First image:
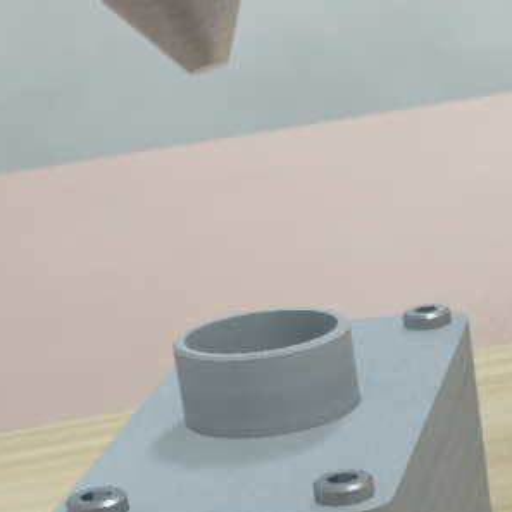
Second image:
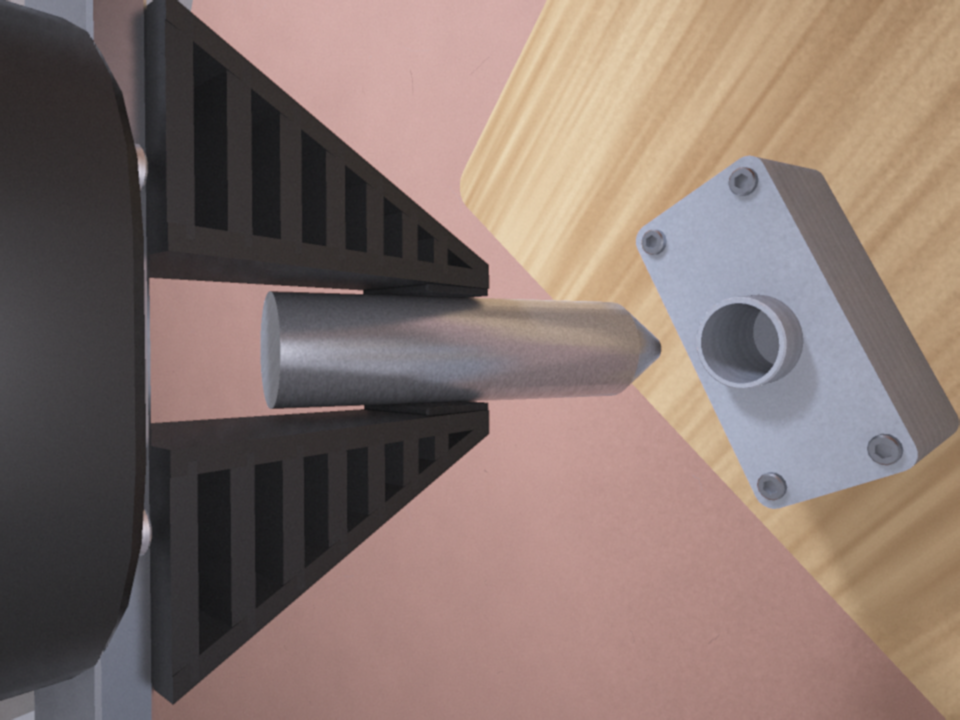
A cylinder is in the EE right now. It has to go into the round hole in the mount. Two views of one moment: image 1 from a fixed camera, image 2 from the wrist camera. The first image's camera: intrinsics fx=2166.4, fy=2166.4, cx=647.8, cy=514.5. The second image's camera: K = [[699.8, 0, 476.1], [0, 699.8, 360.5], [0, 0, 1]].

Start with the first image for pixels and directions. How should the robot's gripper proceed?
Tilt the cylinder's back end 11° right and 16° closer to the camera, pivoting on its tip. Move the cylinder 1 mm right and 3 mm closer to the camera. Then guide it straight in.
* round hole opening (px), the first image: (261, 331)
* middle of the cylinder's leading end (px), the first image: (209, 68)
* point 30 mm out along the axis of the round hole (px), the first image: (222, 82)
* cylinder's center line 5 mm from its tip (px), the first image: (194, 26)
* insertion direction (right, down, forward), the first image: [0.09, 0.93, 0.35]
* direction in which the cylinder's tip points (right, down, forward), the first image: [0.33, 0.94, 0.11]
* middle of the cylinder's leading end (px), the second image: (653, 348)
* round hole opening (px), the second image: (738, 343)
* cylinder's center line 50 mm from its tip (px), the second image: (421, 349)
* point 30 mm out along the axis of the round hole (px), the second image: (671, 357)
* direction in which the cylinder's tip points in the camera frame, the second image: [0.90, -0.01, 0.44]
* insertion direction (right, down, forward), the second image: [0.71, -0.11, 0.70]
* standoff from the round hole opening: 31 mm
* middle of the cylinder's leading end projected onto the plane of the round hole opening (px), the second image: (725, 335)
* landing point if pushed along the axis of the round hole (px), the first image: (249, 325)
